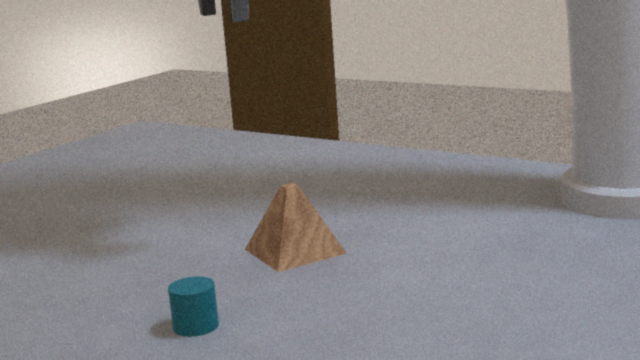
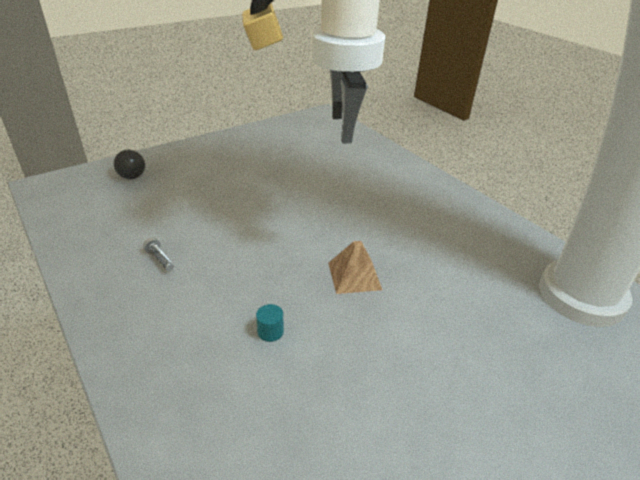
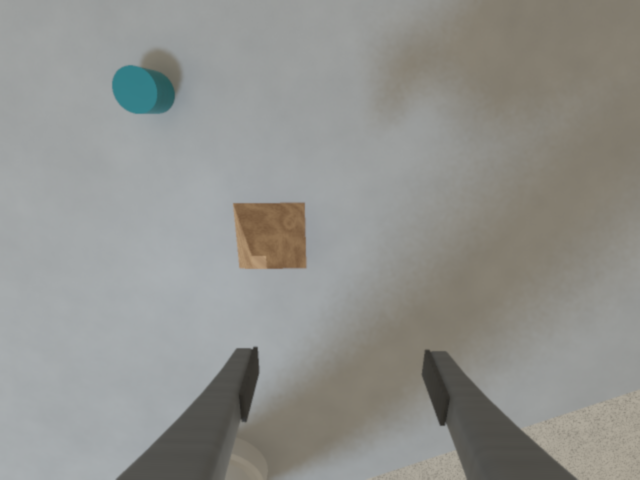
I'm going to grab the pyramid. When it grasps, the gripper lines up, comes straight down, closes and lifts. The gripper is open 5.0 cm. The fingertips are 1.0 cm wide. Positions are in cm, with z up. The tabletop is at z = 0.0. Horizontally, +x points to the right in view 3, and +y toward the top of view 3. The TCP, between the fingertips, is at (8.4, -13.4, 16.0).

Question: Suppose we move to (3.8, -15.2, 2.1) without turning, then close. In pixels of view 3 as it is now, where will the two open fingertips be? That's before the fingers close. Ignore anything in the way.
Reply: (231, 248) and (302, 248)

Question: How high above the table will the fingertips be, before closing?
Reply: 2.1 cm

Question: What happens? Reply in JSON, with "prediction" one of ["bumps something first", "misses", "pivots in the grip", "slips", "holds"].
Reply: {"prediction": "holds"}
